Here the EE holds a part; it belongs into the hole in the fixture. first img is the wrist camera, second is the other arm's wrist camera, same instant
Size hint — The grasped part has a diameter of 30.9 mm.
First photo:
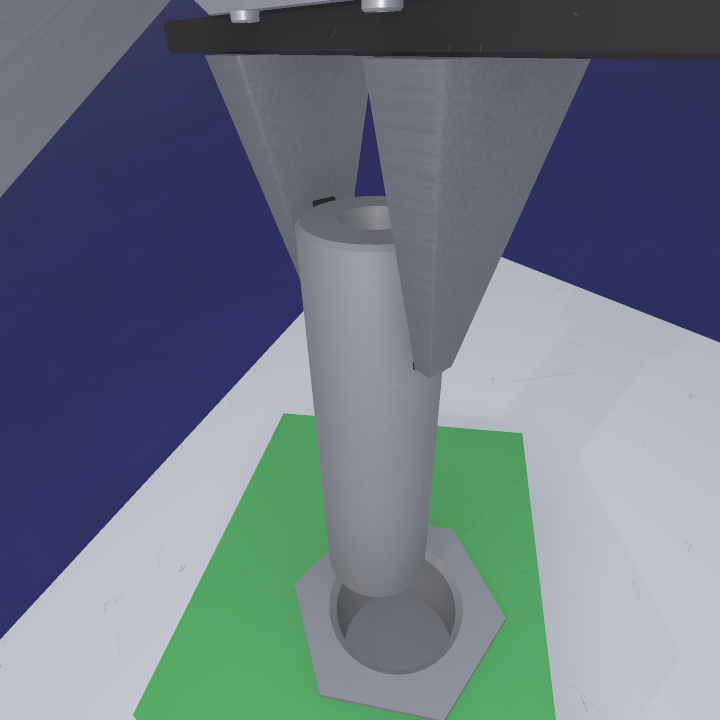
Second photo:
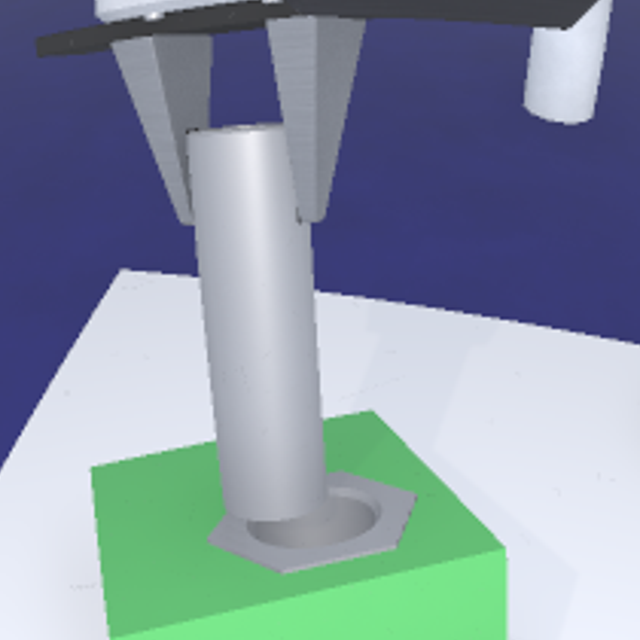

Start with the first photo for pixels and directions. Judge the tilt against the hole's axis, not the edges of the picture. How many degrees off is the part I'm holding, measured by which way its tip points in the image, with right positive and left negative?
-3°

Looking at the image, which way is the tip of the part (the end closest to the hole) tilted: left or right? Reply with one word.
left

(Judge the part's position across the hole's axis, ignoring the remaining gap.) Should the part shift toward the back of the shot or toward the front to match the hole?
Toward the front

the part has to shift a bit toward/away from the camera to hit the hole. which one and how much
toward, 16.4 mm

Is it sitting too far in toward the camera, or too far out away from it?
Too far out away from it

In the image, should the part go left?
No

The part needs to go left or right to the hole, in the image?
Right

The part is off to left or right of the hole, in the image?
Left
